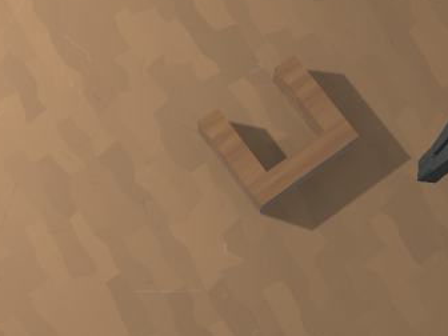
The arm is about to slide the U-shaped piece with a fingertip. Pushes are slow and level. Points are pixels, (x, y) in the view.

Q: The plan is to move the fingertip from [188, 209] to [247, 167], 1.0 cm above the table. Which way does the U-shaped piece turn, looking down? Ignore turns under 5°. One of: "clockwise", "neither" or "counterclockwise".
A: neither

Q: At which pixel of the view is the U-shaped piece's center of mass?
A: [282, 141]

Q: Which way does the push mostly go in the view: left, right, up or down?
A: right
